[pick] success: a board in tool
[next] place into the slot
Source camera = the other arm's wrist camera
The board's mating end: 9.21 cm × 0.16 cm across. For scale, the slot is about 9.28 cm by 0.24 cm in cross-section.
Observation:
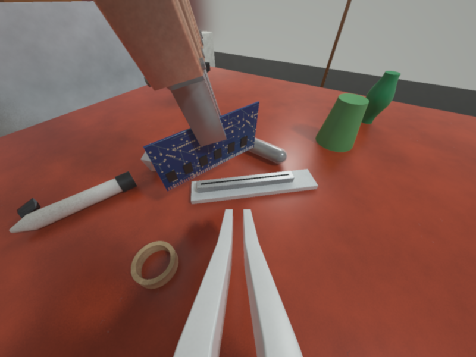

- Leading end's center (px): (214, 166)
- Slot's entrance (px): (246, 179)
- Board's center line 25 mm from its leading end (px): (212, 146)
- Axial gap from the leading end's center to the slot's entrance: 21.9 mm
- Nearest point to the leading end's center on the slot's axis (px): (247, 163)
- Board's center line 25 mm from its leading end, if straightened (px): (212, 143)
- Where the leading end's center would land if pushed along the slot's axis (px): (216, 182)
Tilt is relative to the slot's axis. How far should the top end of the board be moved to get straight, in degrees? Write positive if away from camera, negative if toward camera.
+7°
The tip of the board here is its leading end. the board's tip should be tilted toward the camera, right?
yes
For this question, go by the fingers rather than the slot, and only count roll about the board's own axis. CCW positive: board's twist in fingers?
+28°
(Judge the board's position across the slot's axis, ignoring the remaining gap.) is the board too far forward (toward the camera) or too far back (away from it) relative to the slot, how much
too far forward, 3.7 mm
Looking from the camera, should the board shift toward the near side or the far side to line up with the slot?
Far side
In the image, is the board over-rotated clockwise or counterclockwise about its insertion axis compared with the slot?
counterclockwise
